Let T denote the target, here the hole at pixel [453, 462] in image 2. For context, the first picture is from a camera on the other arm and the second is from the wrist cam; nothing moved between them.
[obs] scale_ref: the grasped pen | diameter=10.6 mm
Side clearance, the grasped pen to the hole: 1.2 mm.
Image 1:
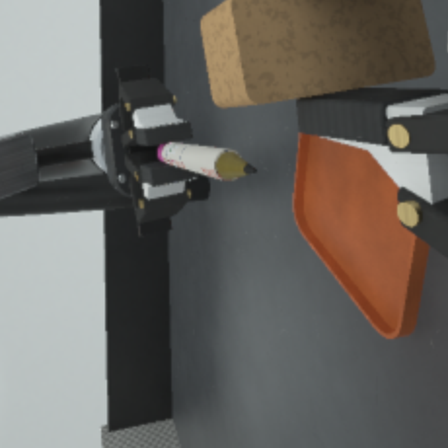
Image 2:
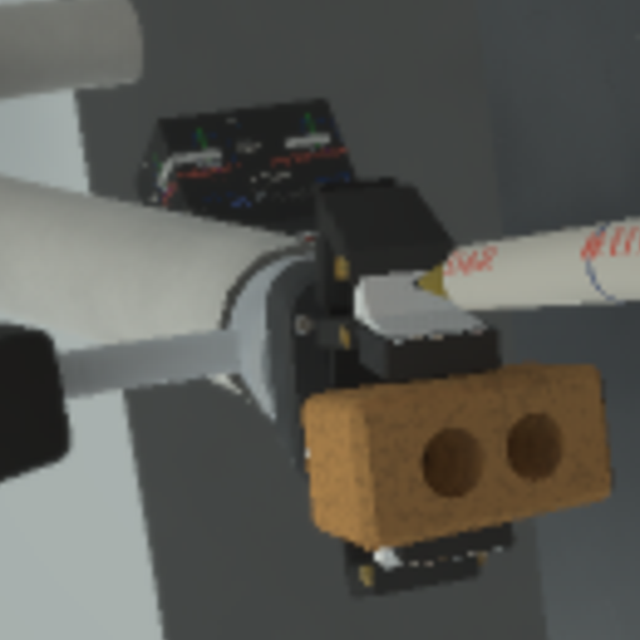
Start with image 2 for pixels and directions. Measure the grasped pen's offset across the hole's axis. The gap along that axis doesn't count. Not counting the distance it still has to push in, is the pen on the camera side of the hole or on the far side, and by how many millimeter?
On the camera side, 12 mm.

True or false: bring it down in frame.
True

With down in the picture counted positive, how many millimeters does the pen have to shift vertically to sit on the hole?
32 mm

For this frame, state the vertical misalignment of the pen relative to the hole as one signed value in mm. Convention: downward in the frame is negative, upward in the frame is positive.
+32 mm
